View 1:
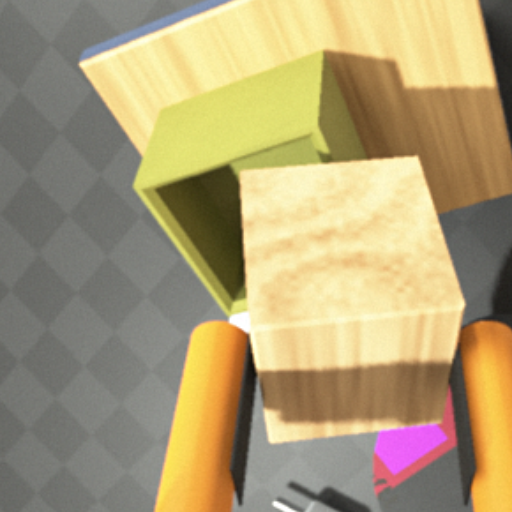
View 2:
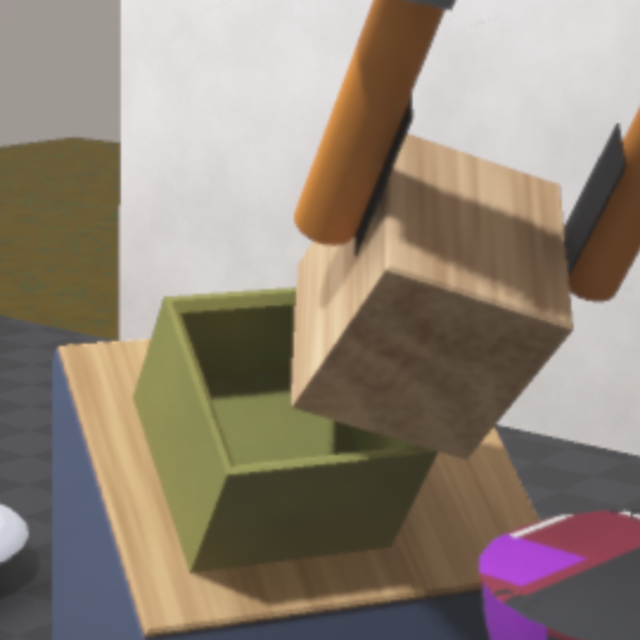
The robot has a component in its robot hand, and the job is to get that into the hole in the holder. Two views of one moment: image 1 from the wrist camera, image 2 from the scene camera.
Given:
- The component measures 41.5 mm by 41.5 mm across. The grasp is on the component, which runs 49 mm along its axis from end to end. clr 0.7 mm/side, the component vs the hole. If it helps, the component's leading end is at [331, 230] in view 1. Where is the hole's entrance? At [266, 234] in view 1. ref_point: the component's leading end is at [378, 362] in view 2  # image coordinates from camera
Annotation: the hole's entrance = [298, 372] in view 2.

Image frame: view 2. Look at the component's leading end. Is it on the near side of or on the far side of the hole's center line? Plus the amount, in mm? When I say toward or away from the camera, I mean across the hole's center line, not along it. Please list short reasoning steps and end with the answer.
View 2: leading end at [378, 362], hole at [298, 372]
View 1: leading end at [331, 230], hole at [266, 234]
Let g be the gap along the axis, d the offset away from view 2's camera, and s the offset to the right in view 2
s ≈ 15.4 mm
In view 2 it looks 8.9 mm out along the axis: 0.68 g + 0.73 d - 0.02 s = 8.9
In view 1 it looks -3.6 mm out along the axis: 0.65 g - 0.76 d + 0.06 s = -3.6
Solving: g = 3.7 mm, d = 9.1 mm
So: Far side, 9.1 mm
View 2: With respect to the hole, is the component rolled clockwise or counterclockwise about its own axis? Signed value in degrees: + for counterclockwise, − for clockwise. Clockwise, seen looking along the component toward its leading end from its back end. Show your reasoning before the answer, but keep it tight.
Across its leading end, its midline runs from [296, 336] to [459, 386]
Matched to the hole, that would run from [300, 362] to [453, 361]
So it's rolled about 20° clockwise
So: -20
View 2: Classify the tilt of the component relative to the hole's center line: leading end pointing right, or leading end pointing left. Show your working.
Leading end at [378, 362]
30 mm back along its center line: [437, 279]
If it were straight, that would be at [418, 271]
The difference has a component of 21.1 px right
At about 4.74 px/mm, that's 21.1 / 4.74 = 4.5 mm
Its back end leans asin(4.5 / 30) = 9° that way, so its leading end points left
So: Left
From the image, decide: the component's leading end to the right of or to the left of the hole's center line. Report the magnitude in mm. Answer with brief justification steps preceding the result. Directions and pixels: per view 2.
Leading end at [378, 362], hole at [298, 372]
Gap along the axis ≈ 3.7 mm
Pushed straight in, it lands at [374, 372]
Its miss has a component of 69.3 px right
Scale that way ≈ 4.5 px/mm
Offset = 69.3 / 4.5 = 15.4 mm
So: Right, 15.4 mm
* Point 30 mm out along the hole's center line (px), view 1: [255, 316]
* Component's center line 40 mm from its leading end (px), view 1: [352, 350]
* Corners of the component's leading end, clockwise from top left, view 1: [243, 171], [413, 157], [403, 278], [261, 292]
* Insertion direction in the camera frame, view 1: [0.01, -0.77, 0.63]
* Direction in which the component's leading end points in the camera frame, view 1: [-0.14, -0.79, 0.60]
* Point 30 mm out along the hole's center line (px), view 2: [334, 282]
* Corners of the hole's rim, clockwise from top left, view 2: [181, 306], [354, 294], [419, 440], [237, 459]
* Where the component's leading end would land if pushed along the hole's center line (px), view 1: [331, 221]
